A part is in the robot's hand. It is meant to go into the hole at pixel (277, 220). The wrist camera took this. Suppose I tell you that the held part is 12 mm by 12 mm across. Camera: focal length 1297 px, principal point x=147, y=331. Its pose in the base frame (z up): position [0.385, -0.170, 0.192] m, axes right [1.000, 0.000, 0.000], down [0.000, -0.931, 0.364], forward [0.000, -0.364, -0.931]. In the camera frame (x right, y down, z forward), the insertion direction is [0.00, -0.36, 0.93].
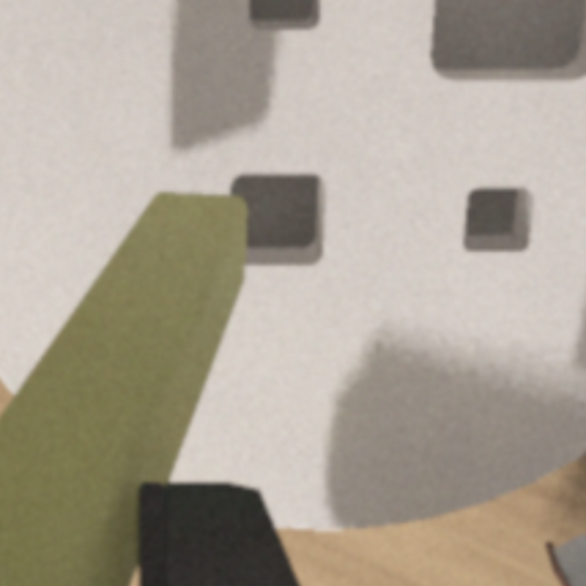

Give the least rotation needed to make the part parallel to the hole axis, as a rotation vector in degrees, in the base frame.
[0, 11, 0]
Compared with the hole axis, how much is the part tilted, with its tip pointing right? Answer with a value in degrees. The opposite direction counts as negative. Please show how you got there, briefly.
Tip at x=198, y=239
50 mm back along its center line: x=113, y=403
If it were straight, that would be at x=219, y=407
The difference has a component of 102.6 px left
At about 11.16 px/mm, that's 102.6 / 11.16 = 9.2 mm
Its back end leans asin(9.2 / 50) = 11° that way, so its tip points right
Answer: 11
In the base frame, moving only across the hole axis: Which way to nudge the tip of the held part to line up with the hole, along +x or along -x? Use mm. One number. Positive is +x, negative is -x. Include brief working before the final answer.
Move right ≈ 10.3 mm, along [0.97, 0.23, 0.00]
Move farther from the camera ≈ 2.5 mm, along [0.23, -0.97, 0.00]
x: 10.3 × 0.97 + 2.5 × 0.23 = 10.6 mm
Answer: 10.6
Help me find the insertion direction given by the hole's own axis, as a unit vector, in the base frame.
[0.00, 0.00, -1.00]
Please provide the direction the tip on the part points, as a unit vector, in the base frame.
[0.19, 0.00, -0.98]
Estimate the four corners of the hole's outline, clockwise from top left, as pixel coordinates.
x=230, y=174, x=327, y=174, x=322, y=266, x=228, y=266
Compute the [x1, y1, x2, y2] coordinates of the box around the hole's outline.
[228, 174, 327, 266]
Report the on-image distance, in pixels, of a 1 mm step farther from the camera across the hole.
7.3
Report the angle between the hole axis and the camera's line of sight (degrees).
17
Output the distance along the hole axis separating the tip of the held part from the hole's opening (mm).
8.3
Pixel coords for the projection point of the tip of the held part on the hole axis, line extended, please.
x=283, y=239
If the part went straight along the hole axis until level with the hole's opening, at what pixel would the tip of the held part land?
x=196, y=220
